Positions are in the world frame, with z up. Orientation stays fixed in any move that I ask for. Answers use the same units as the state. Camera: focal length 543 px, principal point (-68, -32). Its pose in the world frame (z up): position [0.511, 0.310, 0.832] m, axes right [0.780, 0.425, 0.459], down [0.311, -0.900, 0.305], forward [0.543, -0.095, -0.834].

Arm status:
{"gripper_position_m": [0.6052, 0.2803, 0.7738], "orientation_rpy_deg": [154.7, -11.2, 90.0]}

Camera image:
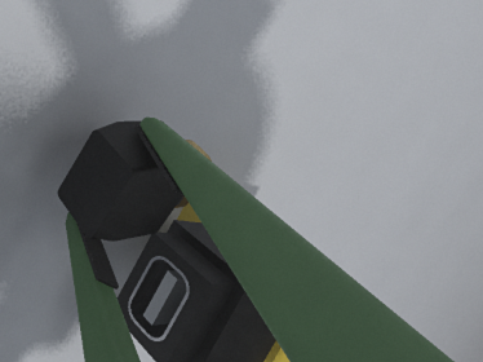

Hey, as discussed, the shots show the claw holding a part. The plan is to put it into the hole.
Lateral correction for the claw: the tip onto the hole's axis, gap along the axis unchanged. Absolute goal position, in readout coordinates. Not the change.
[0.6052, 0.2559, 0.7800]
